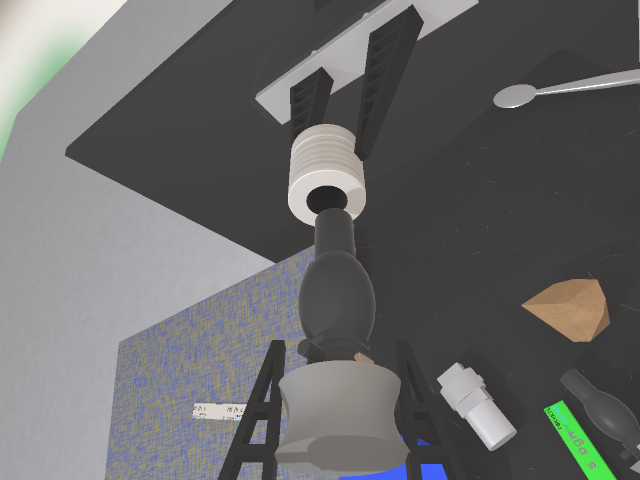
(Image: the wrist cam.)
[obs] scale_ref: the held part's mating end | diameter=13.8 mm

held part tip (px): [333, 221]
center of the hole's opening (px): [327, 201]
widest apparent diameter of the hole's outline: 42 px
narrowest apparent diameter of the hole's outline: 31 px
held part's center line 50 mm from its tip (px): [338, 345]
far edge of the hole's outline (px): [327, 216]
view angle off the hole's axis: 42.6°
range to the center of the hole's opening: 16.3 cm
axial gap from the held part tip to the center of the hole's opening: 10 mm
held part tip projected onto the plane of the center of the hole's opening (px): [333, 203]
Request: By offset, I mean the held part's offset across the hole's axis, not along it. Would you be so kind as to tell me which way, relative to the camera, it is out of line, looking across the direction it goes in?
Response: Away from the camera
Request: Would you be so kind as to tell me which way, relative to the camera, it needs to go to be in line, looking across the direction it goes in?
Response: Toward the camera
